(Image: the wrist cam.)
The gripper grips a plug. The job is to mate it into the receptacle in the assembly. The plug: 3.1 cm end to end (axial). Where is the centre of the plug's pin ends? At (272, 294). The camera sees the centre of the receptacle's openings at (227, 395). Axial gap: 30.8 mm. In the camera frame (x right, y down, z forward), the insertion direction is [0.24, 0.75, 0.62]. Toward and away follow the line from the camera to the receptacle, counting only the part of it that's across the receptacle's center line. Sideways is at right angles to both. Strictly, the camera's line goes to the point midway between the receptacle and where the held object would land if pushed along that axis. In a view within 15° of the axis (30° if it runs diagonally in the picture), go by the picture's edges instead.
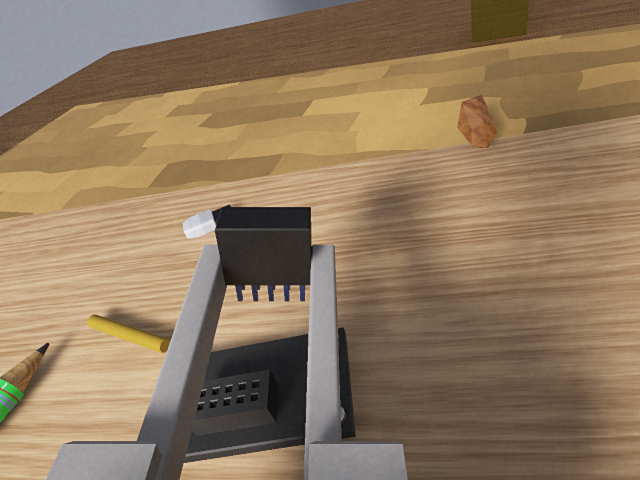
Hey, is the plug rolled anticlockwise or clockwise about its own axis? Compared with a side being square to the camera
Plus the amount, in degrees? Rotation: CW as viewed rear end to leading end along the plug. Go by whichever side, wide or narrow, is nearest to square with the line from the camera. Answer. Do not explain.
10° clockwise

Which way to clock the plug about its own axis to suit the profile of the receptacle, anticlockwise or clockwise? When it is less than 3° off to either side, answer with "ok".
ok

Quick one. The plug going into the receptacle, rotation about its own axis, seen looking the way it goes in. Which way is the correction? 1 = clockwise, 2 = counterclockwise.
2

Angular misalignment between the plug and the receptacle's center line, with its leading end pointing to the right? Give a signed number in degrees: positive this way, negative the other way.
-13

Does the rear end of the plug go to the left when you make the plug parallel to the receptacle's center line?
yes
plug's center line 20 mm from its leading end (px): (267, 247)
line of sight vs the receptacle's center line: 40°
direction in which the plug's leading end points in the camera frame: [0.00, 0.78, 0.62]
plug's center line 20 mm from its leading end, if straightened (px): (251, 250)
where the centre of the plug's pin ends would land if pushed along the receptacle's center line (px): (298, 348)
